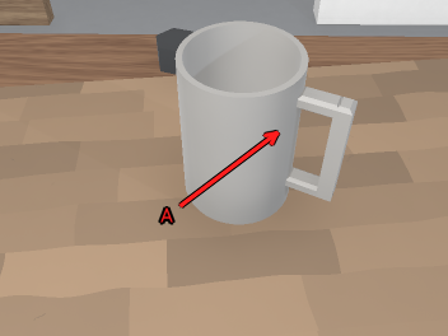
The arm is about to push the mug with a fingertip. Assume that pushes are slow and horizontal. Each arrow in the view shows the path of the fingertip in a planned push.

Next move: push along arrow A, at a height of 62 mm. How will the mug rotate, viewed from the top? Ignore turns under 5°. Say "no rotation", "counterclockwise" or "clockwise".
counterclockwise

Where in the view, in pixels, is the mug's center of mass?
(248, 135)

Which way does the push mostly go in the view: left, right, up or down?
right

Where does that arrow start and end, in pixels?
From (181, 205) to (276, 133)
